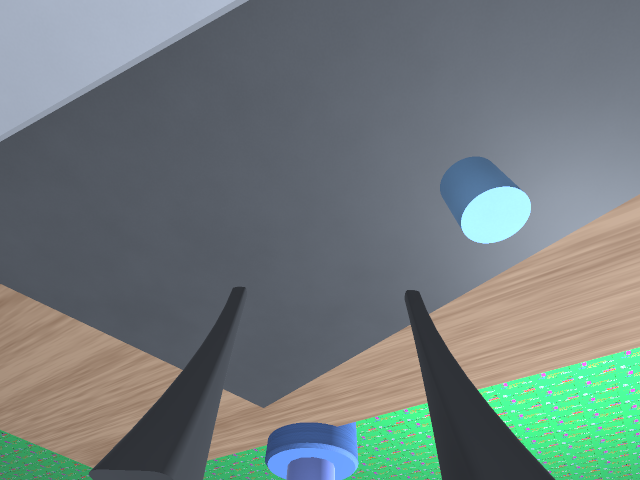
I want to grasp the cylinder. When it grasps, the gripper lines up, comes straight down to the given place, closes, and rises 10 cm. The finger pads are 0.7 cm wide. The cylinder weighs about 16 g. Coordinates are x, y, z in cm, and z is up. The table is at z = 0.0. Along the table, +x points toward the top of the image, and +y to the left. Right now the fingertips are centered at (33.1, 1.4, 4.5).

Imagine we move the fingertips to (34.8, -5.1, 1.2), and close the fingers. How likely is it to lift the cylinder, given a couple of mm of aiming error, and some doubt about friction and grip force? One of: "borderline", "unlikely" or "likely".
unlikely

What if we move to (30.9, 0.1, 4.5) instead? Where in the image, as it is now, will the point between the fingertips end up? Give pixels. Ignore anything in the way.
(353, 327)

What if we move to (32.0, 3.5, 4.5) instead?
(278, 309)
